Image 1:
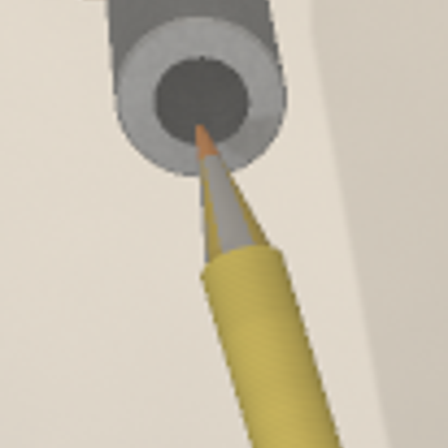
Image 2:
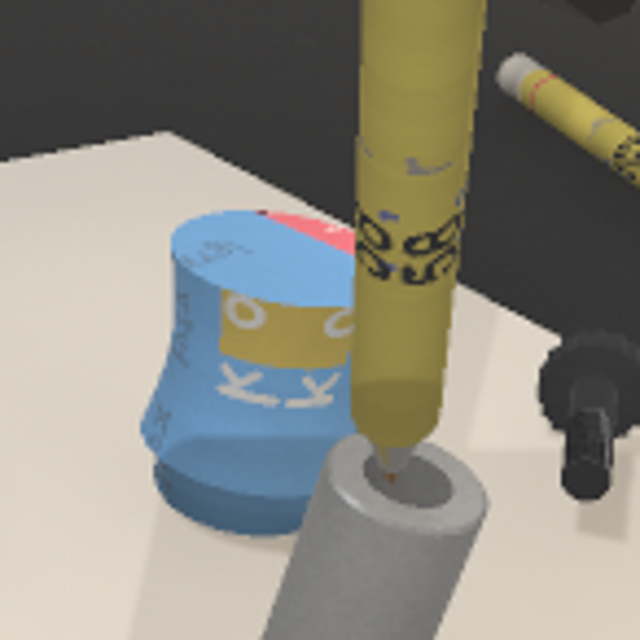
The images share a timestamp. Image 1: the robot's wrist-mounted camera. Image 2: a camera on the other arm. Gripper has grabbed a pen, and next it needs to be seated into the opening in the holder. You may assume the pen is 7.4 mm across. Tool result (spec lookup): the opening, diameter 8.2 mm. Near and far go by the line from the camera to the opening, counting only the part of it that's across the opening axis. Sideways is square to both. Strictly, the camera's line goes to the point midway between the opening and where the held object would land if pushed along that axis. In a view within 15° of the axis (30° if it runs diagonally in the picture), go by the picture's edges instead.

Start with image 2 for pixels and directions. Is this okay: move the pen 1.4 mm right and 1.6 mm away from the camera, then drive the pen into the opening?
No. Tilt the pen's rear end 7 deg right and 32 deg away from the camera, pivoting on its leading end. Then make that move, and slide it straight in.
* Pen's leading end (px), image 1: (199, 127)
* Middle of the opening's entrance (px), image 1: (201, 102)
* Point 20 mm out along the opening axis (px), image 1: (219, 229)
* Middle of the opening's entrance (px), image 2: (408, 479)
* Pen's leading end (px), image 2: (390, 479)
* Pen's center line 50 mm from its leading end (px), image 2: (413, 152)
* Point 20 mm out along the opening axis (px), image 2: (481, 288)
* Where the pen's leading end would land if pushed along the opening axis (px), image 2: (389, 482)
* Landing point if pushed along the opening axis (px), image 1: (199, 125)
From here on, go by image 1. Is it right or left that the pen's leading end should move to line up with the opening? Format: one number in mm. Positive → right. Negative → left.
0.5
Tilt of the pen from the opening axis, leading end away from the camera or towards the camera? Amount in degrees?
Towards, 32 deg
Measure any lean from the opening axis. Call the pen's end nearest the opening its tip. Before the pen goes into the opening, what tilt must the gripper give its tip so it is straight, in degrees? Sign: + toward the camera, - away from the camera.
-32°
